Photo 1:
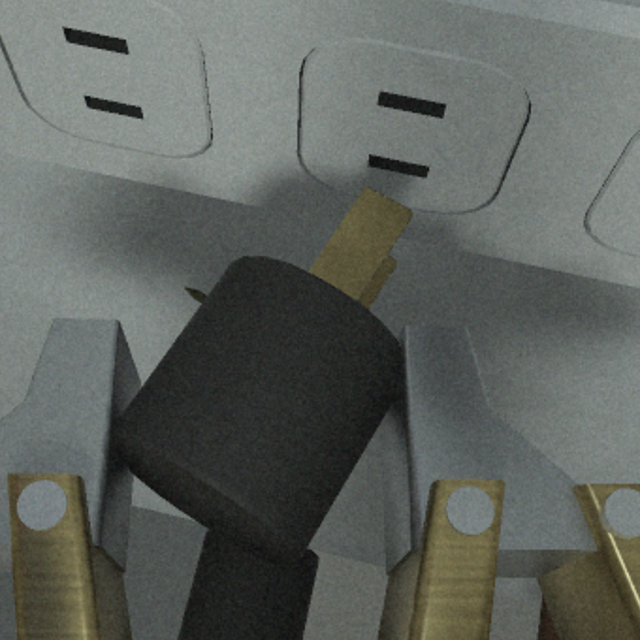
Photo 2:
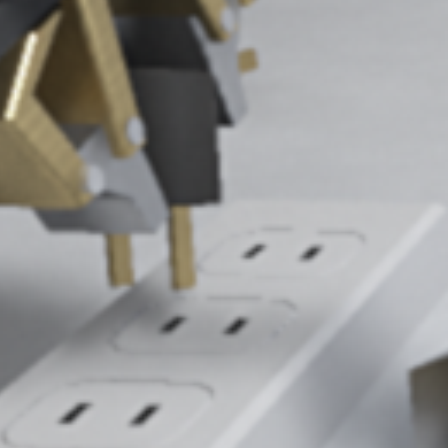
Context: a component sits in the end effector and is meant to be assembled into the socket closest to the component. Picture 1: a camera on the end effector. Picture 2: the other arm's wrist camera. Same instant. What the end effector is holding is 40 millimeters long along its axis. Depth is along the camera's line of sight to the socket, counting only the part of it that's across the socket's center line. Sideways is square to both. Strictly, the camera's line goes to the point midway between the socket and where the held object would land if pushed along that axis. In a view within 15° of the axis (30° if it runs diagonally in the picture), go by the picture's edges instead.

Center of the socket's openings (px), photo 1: [404, 137]
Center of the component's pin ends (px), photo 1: [382, 226]
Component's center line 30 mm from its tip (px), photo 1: [251, 428]
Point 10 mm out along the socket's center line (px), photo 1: [388, 210]
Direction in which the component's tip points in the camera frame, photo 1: [0.52, -0.77, 0.37]
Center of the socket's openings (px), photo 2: [204, 325]
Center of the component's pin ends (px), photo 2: [152, 287]
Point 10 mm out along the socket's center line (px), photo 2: [192, 276]
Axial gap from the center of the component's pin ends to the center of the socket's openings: 7.4 mm
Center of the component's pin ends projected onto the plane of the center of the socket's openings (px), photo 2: [162, 323]
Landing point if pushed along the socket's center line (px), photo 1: [394, 175]
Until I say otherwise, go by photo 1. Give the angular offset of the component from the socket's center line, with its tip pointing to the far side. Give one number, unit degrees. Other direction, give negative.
+1
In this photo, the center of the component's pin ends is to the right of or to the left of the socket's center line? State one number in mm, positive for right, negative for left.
-0.2
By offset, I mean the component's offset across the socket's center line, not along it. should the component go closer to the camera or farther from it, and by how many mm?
closer to the camera, 8.6 mm
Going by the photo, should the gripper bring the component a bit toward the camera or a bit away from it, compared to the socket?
A bit toward the camera, 8.6 mm.
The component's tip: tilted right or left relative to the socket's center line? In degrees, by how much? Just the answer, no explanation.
Right, 18 degrees
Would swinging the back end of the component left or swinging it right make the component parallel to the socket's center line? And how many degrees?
Right, 18 degrees
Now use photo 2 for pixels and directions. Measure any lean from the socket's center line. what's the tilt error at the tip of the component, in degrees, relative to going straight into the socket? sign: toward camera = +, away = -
+15°
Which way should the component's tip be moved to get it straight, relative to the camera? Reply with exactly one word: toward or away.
away
